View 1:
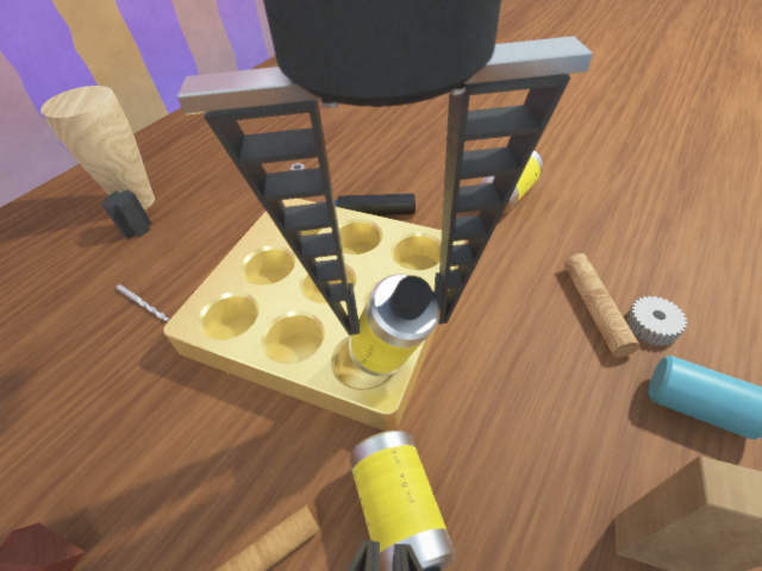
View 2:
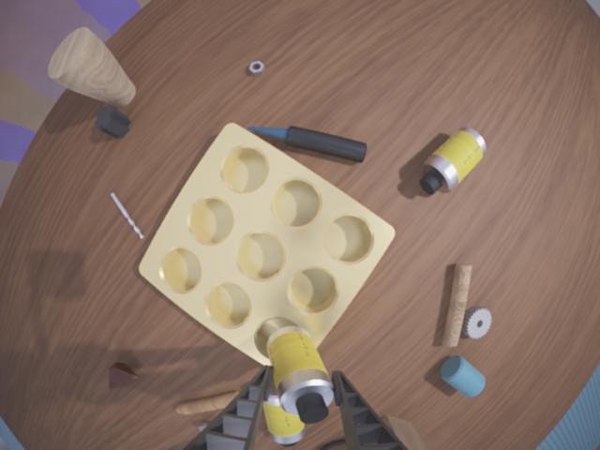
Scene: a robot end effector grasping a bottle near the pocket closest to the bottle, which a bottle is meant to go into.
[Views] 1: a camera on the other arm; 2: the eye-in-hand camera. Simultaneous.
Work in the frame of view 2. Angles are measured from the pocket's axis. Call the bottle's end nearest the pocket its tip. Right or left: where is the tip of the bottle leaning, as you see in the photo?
left
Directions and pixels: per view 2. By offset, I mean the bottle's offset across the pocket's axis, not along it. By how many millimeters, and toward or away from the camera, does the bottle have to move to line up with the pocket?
2.4 mm away from the camera.
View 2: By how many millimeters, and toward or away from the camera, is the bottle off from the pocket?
2.4 mm toward the camera.
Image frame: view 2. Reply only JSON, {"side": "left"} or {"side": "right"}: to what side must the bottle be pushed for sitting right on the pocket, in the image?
{"side": "left"}
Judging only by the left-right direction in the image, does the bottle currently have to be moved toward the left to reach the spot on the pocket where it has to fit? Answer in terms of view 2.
Yes
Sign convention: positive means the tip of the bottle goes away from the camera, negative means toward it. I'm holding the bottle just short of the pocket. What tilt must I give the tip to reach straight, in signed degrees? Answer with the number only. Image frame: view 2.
13
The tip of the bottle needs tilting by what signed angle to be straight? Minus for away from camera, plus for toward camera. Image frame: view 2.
-13°
